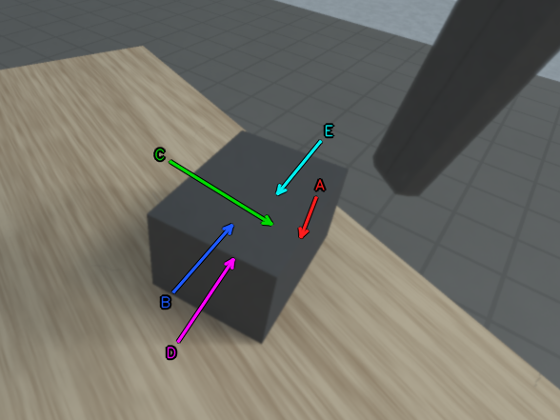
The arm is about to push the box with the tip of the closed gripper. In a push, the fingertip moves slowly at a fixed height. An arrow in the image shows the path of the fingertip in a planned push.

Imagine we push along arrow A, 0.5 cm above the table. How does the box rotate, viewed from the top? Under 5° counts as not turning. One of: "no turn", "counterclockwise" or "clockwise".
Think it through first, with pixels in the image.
The push goes from (316, 197) to (301, 236).
In the image, it goes mostly down.
The center of mass is at (250, 226). Projected to the push's height, it's at (247, 250).
The push's line passes right of the center of mass.
Pushing down, right of the center of mass, turns it clockwise.
Answer: clockwise
